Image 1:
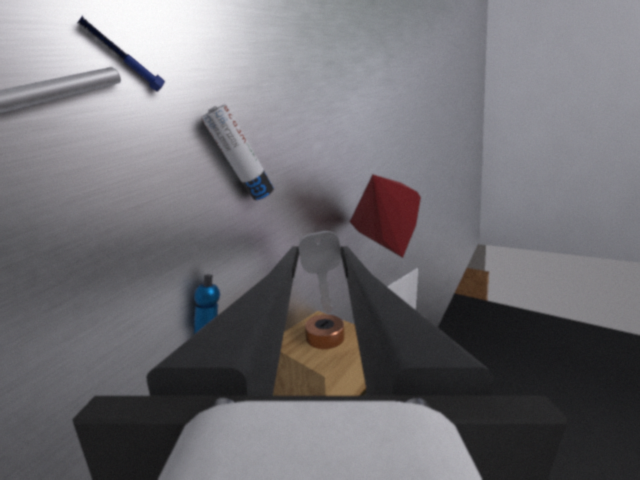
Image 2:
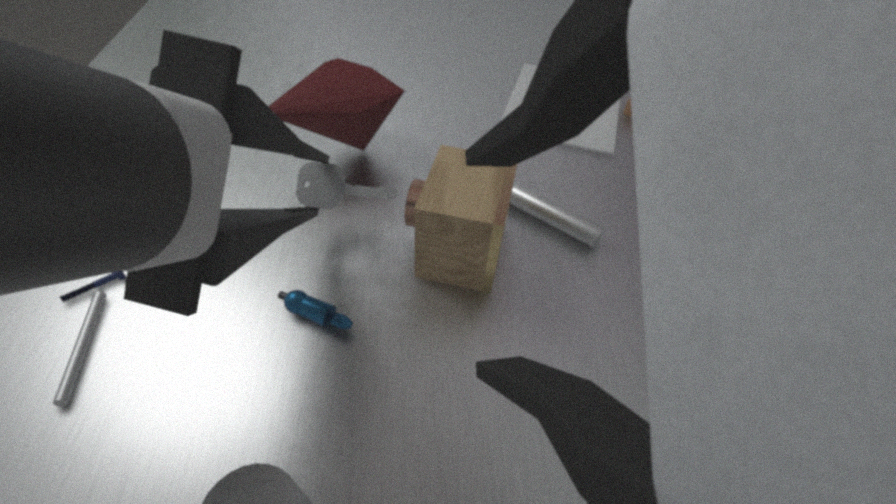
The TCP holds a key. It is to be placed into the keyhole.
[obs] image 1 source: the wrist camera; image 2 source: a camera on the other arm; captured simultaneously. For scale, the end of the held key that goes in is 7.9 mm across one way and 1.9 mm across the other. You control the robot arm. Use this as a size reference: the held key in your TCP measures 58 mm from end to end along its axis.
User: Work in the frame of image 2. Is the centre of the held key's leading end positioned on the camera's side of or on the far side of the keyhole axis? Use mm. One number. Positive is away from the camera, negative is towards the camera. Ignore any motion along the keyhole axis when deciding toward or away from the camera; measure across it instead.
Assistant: 0.8

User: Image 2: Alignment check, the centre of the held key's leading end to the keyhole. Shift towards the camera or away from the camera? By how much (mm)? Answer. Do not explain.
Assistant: 0.8 mm towards
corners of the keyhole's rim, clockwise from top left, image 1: (319, 326), (326, 320), (329, 321), (321, 327)

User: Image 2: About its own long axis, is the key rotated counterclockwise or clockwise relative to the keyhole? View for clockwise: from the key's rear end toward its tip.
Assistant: clockwise
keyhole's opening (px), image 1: (324, 323)

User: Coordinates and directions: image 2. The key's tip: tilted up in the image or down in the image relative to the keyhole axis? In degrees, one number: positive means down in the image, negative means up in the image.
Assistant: -5.3

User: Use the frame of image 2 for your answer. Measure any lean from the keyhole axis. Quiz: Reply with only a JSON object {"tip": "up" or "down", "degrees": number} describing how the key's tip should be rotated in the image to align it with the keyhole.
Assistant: {"tip": "down", "degrees": 5.3}
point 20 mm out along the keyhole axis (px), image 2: (377, 195)
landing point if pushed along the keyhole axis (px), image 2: (412, 195)
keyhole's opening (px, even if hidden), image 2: (410, 202)

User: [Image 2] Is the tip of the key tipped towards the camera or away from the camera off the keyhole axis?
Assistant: away

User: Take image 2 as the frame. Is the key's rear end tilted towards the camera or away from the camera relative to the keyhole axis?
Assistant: towards
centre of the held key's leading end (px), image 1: (329, 312)
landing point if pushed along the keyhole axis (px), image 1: (329, 322)
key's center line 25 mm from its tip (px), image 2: (354, 188)
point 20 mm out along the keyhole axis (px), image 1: (323, 297)
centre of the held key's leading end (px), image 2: (398, 193)
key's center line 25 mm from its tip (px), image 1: (324, 280)

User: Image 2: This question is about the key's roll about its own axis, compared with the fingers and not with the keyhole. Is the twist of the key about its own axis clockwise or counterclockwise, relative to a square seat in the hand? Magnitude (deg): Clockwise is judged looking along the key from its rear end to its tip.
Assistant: Hard to tell from this view: somewhere between 8.0° counterclockwise and 42.0° counterclockwise. A closer look or another angle would help.

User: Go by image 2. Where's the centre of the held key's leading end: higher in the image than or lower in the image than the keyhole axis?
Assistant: higher
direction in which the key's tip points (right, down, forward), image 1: [0.14, 0.93, 0.34]

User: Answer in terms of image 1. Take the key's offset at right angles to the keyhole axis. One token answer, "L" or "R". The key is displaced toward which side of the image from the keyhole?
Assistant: R

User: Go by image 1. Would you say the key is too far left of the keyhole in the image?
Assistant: No

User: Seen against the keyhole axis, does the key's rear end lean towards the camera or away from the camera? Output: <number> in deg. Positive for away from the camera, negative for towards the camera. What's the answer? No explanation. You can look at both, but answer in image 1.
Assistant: -5.8

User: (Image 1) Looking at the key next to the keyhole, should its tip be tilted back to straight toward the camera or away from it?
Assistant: Its tip should be tilted back toward the camera.
